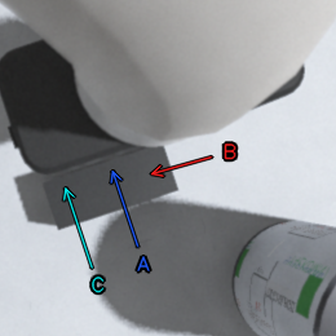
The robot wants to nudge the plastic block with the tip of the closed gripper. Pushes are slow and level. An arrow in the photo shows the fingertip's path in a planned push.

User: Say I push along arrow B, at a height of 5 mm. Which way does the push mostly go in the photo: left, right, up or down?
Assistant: left

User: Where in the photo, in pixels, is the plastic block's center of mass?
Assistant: [109, 186]

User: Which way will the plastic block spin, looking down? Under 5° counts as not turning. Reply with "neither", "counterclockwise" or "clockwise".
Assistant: neither
